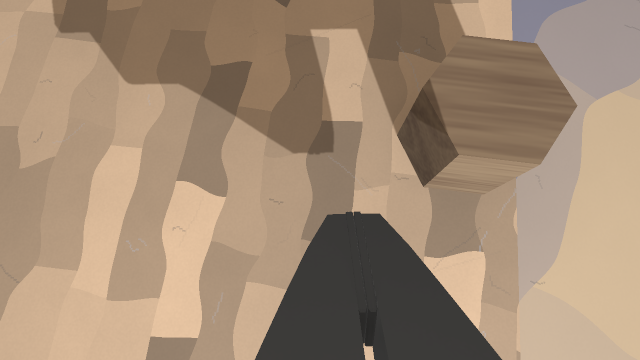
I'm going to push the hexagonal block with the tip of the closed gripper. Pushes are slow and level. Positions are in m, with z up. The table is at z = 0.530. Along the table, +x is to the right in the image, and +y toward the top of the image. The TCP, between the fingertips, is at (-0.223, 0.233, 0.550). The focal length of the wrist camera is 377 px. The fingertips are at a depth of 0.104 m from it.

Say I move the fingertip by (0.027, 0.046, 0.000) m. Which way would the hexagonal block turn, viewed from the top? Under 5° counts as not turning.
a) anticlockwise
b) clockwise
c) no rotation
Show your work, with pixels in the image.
The push goes from (352, 228) to (437, 78).
In the image, it goes mostly up.
The center of mass is at (474, 122). Projected to the push's height, it's at (479, 117).
The push's line passes left of the center of mass.
Pushing up, left of the center of mass, turns it clockwise.
Answer: b
